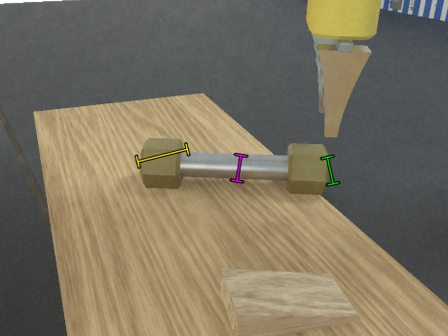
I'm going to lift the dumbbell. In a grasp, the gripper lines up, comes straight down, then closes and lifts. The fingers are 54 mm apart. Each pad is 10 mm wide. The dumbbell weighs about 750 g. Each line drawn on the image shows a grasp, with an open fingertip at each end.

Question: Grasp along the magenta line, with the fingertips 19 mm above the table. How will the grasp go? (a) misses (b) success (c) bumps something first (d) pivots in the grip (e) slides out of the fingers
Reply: b
